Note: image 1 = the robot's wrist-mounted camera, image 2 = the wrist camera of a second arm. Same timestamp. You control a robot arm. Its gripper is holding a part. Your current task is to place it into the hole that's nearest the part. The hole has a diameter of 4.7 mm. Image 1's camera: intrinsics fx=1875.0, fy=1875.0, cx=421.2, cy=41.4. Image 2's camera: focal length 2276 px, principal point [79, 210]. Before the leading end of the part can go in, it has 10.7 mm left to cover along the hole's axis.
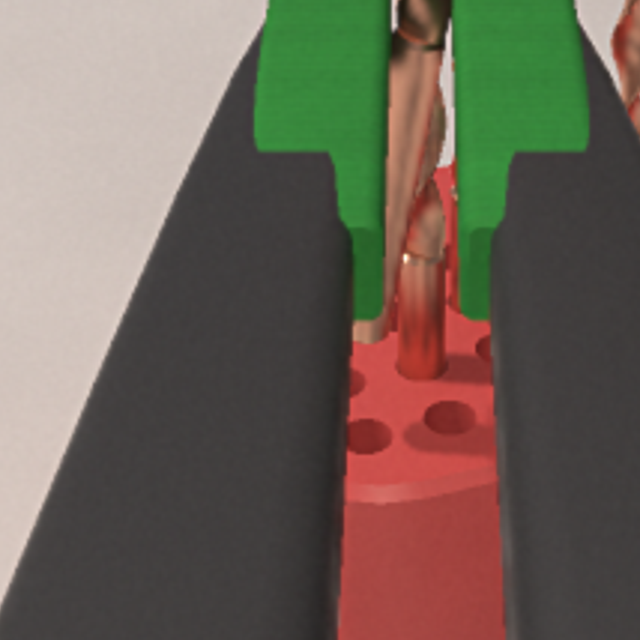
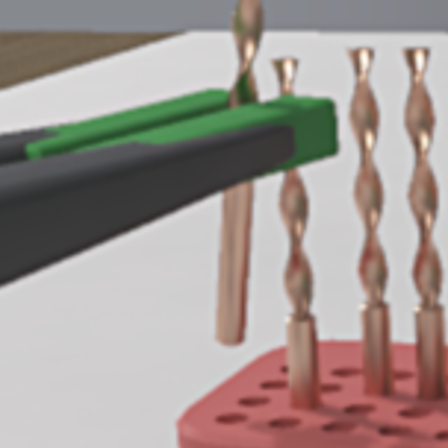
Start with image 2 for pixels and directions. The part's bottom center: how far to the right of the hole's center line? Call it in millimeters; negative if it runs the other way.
0
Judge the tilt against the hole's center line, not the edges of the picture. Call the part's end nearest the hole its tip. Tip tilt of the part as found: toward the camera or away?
As found, the tip is tilted 6.7° away from the camera.
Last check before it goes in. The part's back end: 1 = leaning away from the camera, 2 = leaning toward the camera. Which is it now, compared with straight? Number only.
2
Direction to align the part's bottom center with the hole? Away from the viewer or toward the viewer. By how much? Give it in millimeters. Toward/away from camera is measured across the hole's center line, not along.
1 mm toward
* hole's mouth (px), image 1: [365, 436]
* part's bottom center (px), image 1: [363, 331]
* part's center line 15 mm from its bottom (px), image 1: [391, 183]
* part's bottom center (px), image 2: [230, 341]
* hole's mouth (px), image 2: [231, 418]
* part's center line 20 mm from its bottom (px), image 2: [237, 202]
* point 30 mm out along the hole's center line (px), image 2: [216, 203]
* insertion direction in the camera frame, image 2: [0.08, 0.97, 0.22]
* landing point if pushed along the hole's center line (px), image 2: [235, 417]
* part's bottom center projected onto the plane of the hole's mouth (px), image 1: [365, 430]
